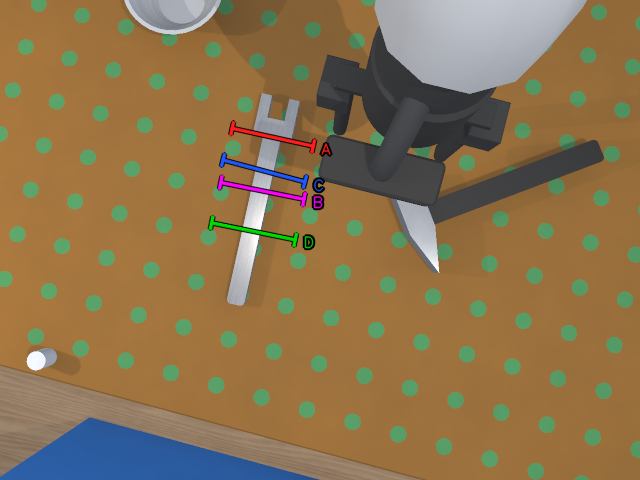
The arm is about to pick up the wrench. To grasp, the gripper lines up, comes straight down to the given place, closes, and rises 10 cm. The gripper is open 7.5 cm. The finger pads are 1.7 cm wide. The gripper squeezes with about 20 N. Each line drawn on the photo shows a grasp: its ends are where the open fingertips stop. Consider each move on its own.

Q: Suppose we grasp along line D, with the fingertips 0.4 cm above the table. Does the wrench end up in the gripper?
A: Yes.

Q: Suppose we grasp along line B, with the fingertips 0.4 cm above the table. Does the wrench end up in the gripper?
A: Yes
